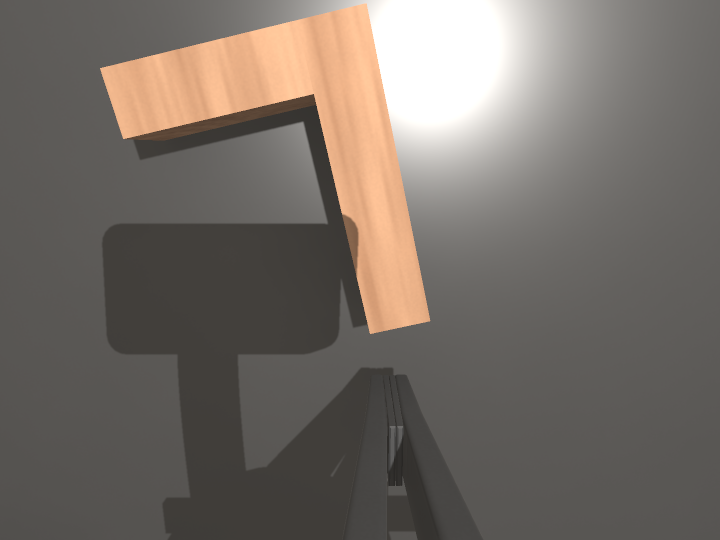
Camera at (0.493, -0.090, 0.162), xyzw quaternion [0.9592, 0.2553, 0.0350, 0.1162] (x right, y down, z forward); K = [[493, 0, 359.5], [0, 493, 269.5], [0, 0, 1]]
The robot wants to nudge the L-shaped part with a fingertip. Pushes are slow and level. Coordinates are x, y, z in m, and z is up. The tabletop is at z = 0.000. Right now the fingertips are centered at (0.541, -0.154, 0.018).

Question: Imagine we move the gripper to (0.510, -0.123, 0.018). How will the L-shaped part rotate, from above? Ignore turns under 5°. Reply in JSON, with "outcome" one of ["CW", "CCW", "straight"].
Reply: {"outcome": "straight"}
